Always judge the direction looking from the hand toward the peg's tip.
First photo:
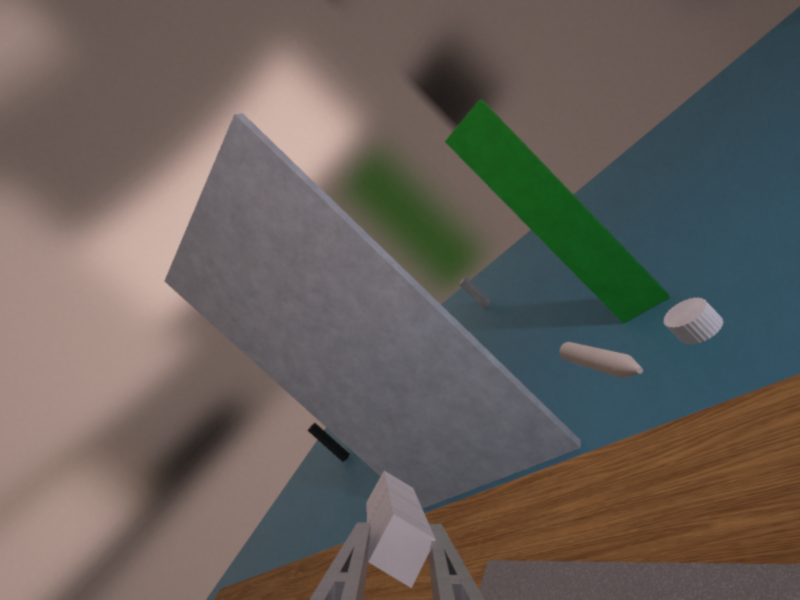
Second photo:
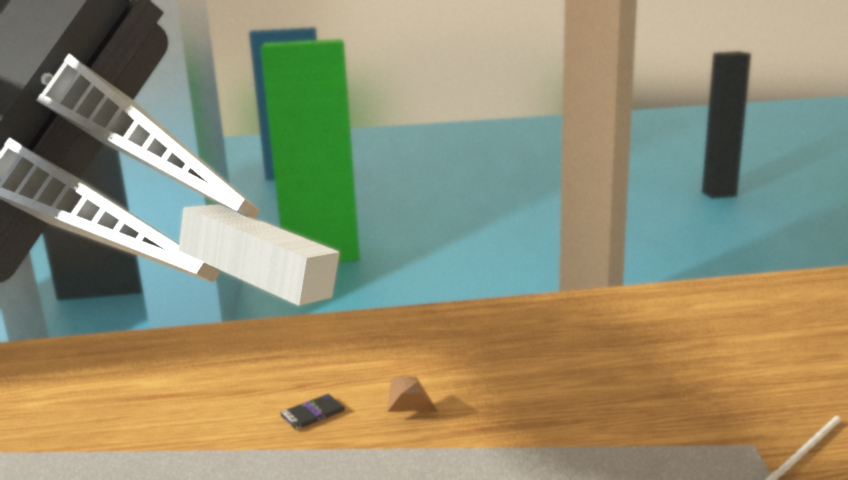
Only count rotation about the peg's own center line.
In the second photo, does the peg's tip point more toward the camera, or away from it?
toward
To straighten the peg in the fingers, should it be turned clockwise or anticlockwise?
anticlockwise
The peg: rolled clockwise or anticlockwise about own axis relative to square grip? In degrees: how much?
clockwise, 29.2°
